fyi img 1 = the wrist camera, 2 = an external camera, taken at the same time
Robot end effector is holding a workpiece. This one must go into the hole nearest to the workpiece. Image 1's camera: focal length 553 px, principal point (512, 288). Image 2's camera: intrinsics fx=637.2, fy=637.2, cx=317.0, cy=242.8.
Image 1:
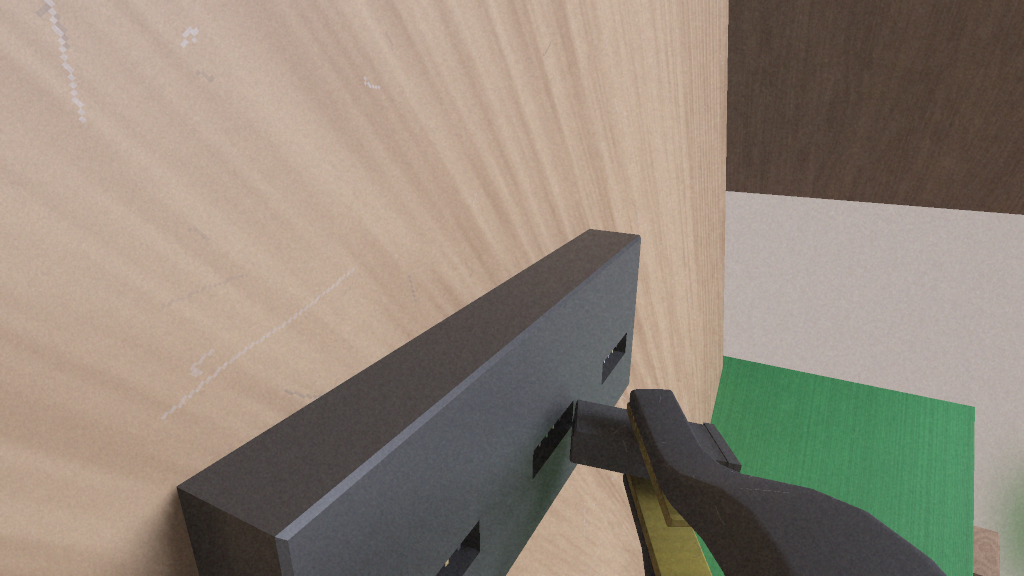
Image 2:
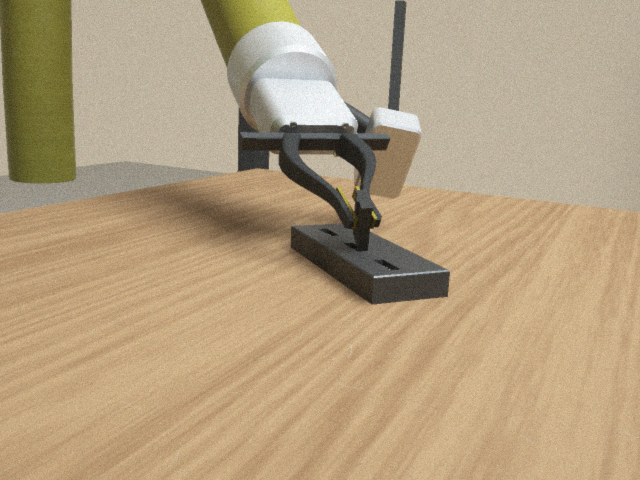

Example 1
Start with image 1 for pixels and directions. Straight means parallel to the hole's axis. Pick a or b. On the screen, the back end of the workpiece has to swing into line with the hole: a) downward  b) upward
a
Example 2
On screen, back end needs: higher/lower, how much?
Lower, 5°
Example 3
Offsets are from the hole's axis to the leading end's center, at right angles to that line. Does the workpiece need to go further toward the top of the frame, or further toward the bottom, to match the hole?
Further toward the bottom
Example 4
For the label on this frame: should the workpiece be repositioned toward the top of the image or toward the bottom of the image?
Bottom
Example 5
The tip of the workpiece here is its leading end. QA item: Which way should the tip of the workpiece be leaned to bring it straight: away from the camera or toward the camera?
The tip should be leaned 19° away from the camera.
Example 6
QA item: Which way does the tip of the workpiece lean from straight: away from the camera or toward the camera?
The tip leans 19° toward the camera.
